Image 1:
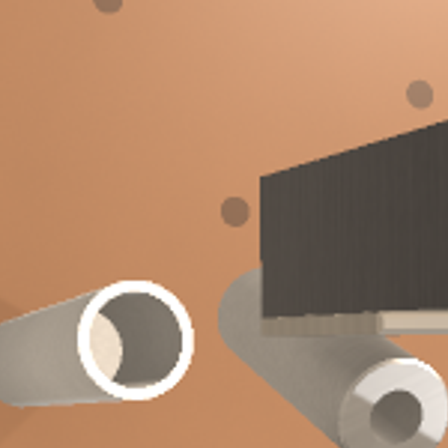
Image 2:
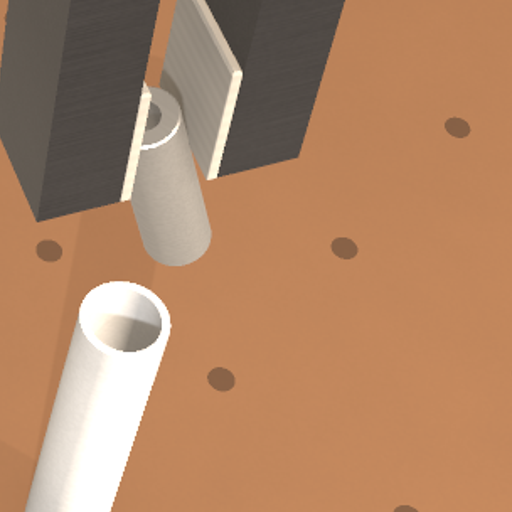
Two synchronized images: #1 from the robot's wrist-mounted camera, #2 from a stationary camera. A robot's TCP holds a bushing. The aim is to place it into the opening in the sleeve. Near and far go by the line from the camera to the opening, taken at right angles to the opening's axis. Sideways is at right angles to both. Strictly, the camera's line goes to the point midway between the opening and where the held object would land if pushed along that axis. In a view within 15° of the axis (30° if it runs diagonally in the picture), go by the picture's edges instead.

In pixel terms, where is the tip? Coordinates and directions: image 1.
(263, 314)

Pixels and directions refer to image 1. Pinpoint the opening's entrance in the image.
(136, 339)

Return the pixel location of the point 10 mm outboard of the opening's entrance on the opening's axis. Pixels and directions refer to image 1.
(161, 334)

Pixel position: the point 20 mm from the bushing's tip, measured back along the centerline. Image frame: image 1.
(340, 374)

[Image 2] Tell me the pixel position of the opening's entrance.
(124, 319)

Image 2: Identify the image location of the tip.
(176, 236)

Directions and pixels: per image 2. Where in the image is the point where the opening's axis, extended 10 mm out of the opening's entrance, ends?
(136, 283)

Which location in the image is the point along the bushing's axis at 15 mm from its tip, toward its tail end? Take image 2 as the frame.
(161, 181)

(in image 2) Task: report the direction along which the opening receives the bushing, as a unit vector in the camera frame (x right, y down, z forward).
[-0.03, 0.63, 0.78]

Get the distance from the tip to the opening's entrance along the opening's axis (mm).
28.6 mm

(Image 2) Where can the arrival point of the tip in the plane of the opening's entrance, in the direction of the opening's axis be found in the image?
(141, 344)

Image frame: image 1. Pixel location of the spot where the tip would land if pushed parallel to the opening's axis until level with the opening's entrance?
(175, 332)

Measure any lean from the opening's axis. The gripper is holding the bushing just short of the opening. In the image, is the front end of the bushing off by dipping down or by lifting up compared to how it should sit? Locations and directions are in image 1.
up

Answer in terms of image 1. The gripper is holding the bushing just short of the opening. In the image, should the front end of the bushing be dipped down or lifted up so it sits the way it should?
down

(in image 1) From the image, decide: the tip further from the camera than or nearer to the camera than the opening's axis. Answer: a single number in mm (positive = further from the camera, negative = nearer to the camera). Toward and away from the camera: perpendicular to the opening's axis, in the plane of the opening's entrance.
4.7

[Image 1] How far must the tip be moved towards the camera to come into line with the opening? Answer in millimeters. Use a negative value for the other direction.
4.7

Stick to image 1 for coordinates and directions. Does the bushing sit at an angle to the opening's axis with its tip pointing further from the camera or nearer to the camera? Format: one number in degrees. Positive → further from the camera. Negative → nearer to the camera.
5

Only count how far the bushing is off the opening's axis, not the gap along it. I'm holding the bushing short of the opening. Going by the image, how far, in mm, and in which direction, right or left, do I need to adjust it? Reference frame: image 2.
3.4 mm, left

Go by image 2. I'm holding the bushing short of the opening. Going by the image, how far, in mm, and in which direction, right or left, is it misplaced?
3.4 mm, right

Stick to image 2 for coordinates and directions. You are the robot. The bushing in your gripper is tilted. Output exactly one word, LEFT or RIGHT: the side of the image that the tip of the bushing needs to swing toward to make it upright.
LEFT

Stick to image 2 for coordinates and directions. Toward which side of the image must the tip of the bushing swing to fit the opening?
Left

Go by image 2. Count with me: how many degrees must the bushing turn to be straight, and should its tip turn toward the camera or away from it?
10 degrees, toward the camera.

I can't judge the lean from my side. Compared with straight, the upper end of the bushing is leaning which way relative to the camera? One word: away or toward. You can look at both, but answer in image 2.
toward
